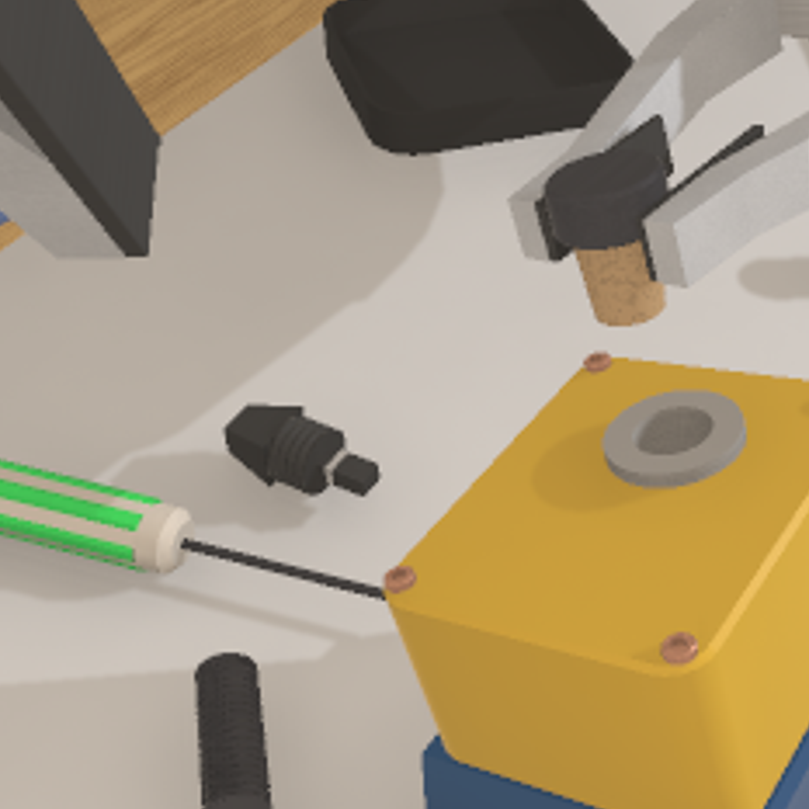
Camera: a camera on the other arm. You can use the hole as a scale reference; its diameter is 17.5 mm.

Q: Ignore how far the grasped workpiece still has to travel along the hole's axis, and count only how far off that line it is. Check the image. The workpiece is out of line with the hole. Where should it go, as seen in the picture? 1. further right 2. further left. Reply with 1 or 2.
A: 1
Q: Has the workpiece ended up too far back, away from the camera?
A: Yes
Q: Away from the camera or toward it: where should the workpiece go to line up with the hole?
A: Toward it
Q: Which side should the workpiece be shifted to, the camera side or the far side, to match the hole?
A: The camera side, 6.3 mm.
